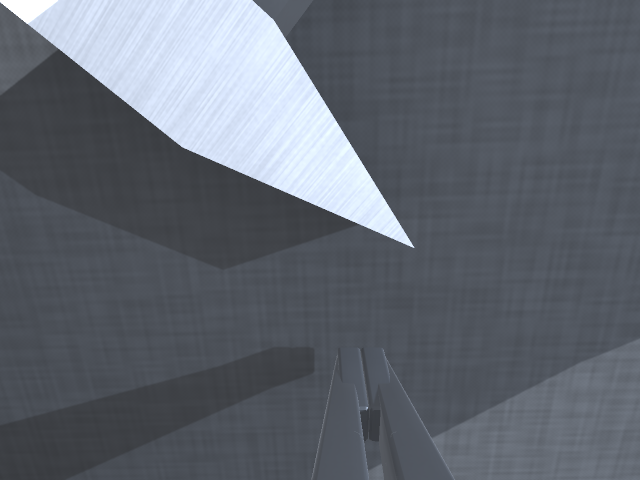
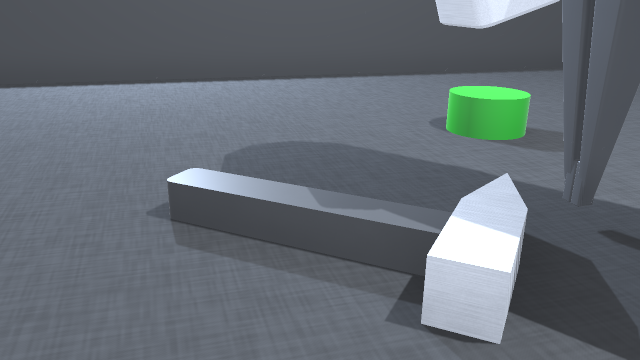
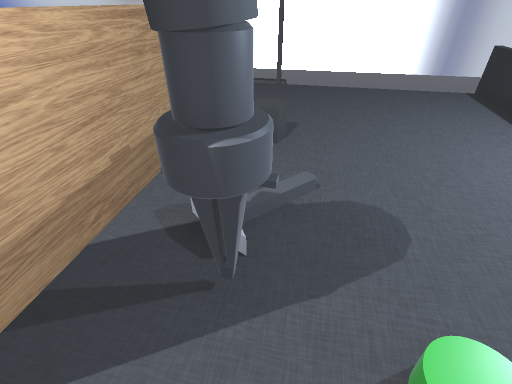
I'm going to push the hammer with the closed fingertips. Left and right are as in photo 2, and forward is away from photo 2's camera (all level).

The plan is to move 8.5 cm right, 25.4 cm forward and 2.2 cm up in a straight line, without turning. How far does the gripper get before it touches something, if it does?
All the way
